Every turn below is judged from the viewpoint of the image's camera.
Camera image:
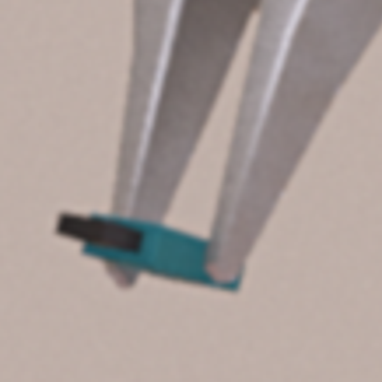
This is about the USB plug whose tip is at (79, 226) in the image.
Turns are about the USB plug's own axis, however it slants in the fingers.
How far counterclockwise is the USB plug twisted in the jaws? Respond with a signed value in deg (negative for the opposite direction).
-12
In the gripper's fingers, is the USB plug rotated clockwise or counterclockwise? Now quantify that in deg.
12° clockwise
